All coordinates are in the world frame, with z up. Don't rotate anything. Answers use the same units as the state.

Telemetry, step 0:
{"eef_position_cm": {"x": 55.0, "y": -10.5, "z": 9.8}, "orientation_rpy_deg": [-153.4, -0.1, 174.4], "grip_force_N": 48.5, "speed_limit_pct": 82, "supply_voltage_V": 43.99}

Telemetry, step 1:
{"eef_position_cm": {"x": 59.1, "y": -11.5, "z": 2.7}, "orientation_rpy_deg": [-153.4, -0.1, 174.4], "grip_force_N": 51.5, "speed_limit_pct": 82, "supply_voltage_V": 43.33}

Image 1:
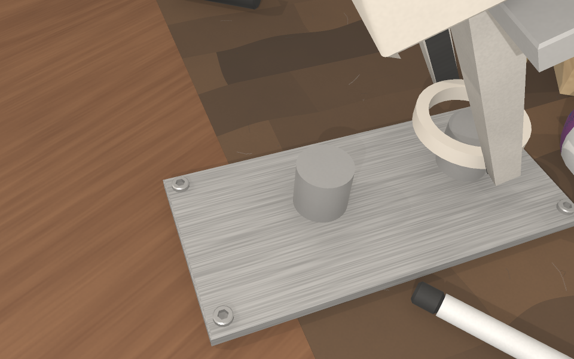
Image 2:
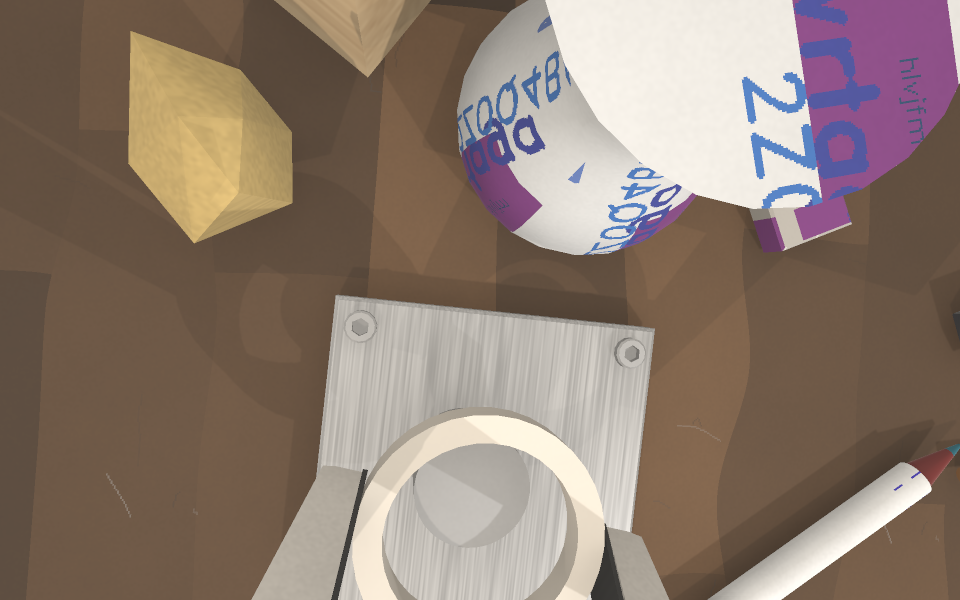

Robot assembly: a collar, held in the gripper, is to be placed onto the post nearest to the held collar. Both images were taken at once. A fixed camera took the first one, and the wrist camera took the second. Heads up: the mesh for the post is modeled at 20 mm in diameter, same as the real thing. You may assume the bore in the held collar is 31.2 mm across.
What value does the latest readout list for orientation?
[-153.4, -0.1, 174.4]

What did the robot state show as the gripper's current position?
{"x": 59.1, "y": -11.5, "z": 2.7}

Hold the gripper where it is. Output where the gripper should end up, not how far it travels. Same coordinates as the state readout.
{"x": 59.1, "y": -11.5, "z": 2.7}
